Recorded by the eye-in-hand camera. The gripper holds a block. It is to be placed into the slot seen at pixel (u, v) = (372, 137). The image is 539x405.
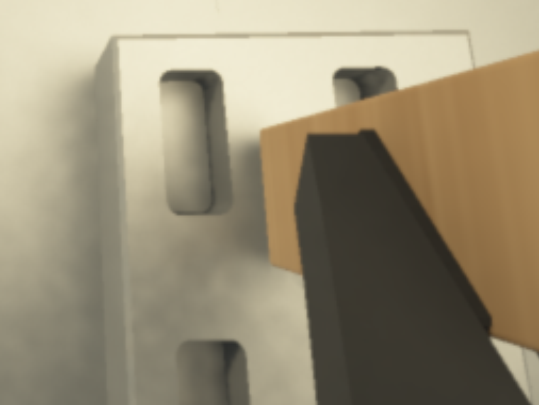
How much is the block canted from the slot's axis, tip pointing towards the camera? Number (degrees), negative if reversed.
-1
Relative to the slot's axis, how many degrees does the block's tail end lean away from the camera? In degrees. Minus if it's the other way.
-1
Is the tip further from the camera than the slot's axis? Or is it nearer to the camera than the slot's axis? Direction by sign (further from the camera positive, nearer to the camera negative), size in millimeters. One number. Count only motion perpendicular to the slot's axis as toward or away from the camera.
-16
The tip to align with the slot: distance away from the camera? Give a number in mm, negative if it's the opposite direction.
16
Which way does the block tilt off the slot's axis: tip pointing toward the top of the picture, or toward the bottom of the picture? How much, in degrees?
0 deg
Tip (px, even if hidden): (289, 195)
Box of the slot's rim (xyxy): [330, 66, 416, 213]
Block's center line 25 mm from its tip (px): (351, 197)
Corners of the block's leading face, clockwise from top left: (261, 131), (305, 131), (318, 263), (272, 263)
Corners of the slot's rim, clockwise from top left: (330, 67), (394, 66), (416, 212), (348, 213)
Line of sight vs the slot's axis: 22 deg
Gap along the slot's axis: 6 mm
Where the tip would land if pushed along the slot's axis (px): (276, 195)
